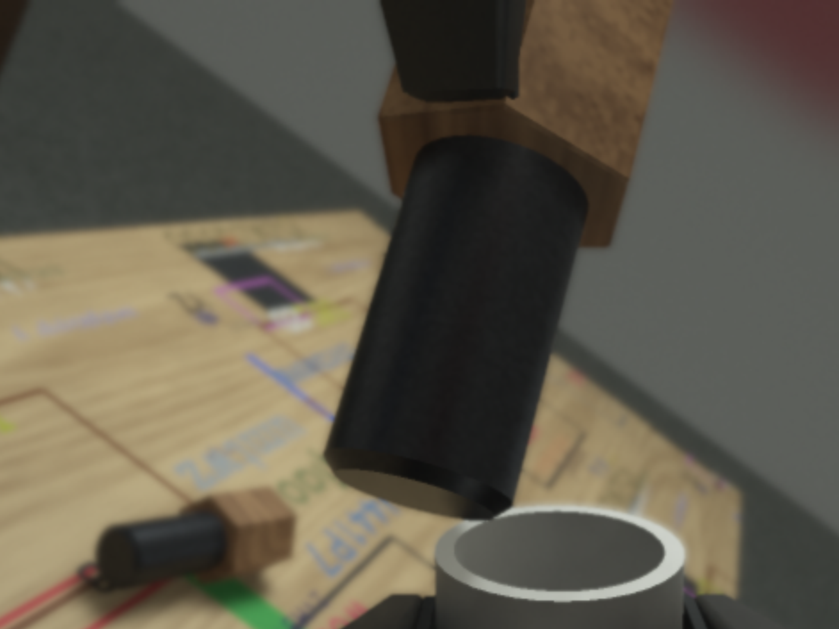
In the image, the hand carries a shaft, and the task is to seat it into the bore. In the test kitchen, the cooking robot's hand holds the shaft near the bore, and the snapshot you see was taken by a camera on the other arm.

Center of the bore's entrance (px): (559, 547)
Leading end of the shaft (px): (414, 496)
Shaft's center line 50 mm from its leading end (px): (509, 159)
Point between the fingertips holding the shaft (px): (539, 111)
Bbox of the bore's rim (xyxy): [453, 511, 665, 591]
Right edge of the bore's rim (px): (663, 545)
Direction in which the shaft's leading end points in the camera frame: [-0.24, 0.94, -0.26]
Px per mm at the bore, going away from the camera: 3.0
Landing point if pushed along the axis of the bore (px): (415, 549)

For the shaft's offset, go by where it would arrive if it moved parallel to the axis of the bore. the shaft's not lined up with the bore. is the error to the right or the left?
to the left

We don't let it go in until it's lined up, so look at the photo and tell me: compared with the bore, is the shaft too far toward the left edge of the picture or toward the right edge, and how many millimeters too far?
Toward the left edge, 18.6 mm

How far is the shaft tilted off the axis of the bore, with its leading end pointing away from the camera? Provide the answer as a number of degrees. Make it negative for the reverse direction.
-31
